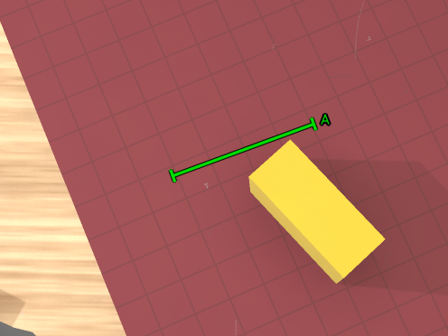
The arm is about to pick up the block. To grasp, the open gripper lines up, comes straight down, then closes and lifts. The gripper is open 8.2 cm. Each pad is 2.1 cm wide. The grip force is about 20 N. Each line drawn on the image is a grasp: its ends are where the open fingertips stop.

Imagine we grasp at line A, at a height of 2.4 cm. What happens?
A finger catches its edge, and pushes it aside.
